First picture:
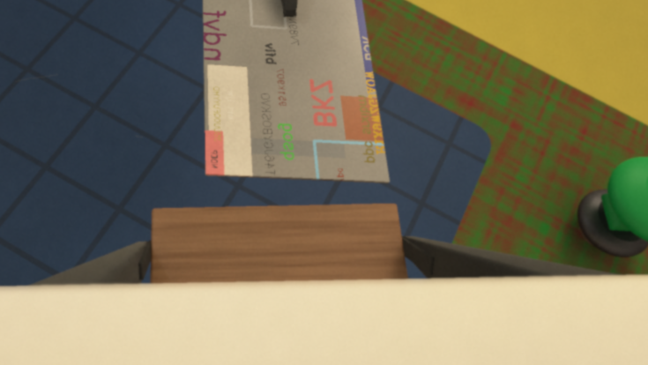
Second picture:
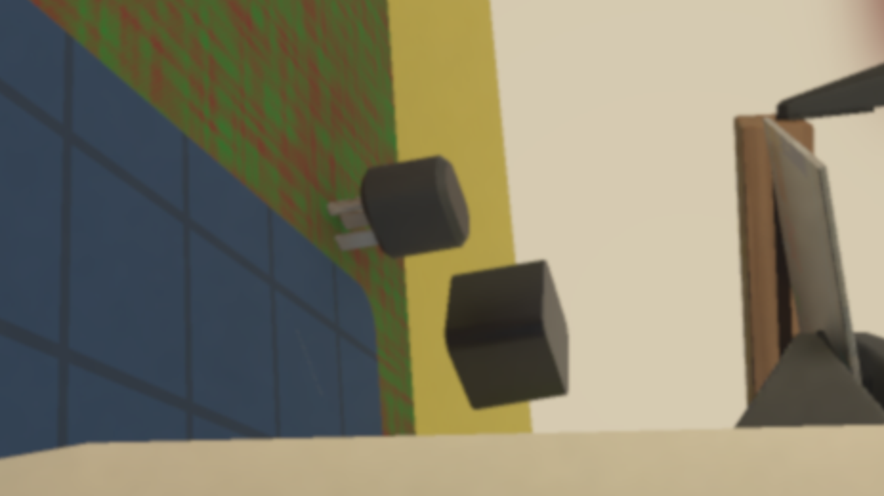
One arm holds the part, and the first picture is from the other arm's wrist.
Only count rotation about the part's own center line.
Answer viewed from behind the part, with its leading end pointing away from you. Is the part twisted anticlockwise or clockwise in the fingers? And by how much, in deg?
9 degrees anticlockwise
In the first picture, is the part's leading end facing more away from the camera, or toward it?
toward
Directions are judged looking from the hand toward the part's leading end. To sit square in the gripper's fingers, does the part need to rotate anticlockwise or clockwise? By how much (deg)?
9 degrees clockwise
